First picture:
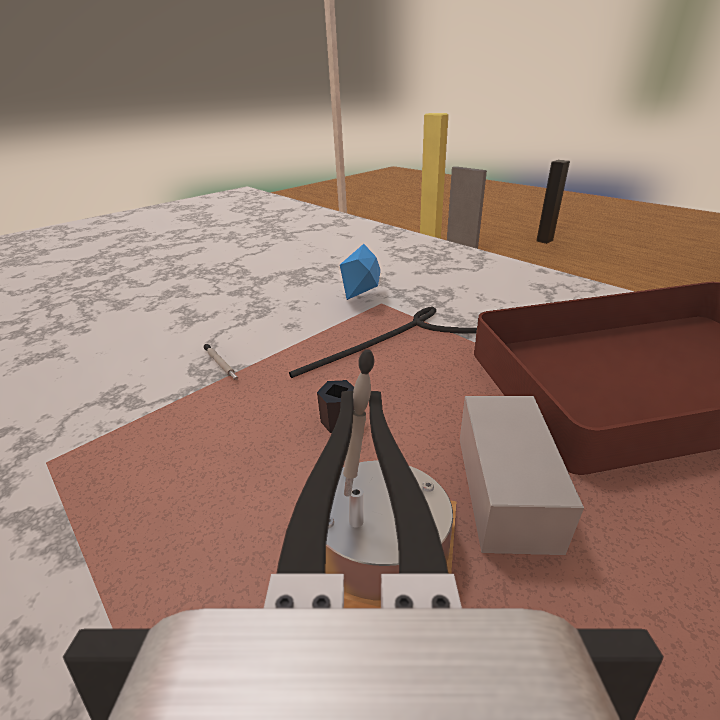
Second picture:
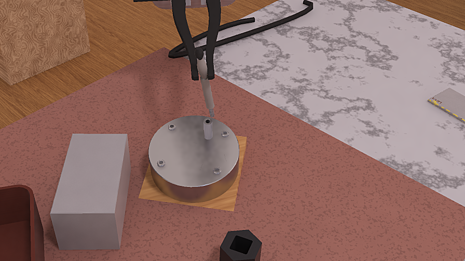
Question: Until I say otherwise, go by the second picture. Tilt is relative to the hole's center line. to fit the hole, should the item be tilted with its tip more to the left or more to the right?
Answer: left

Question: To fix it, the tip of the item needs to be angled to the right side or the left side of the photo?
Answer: It needs to be angled to the left side.

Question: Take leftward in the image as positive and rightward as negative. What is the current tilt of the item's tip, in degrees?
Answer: -7°

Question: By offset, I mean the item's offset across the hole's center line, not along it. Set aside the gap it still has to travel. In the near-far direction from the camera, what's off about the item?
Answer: It's too far from the camera.

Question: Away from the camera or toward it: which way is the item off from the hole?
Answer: away

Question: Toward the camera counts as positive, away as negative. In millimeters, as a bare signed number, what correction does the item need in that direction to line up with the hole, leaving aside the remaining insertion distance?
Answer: 4.1

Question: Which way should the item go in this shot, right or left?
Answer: It should go left.

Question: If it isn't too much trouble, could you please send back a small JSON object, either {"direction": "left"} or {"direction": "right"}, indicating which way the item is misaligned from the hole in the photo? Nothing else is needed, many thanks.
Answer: {"direction": "right"}
